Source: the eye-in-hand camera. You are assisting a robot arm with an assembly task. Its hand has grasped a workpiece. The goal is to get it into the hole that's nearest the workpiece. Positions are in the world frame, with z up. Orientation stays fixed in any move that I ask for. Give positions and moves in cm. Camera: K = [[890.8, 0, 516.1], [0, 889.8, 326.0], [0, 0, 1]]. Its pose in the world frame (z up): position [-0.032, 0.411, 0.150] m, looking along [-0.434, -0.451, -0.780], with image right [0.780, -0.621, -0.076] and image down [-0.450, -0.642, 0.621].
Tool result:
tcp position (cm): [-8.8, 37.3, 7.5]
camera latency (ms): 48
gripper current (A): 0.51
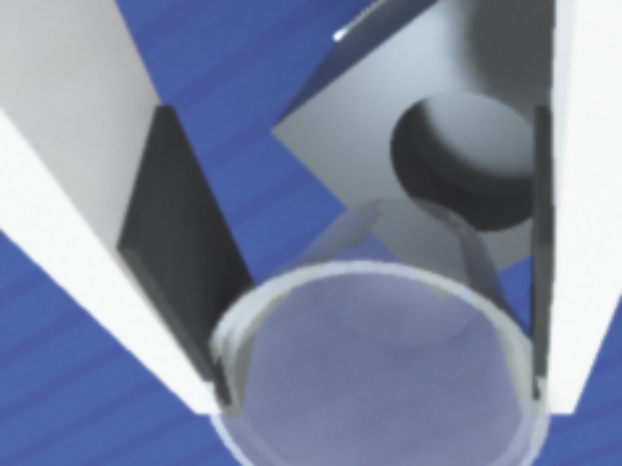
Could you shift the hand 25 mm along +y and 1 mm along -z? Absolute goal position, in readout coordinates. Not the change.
[-8.8, 39.8, 7.4]
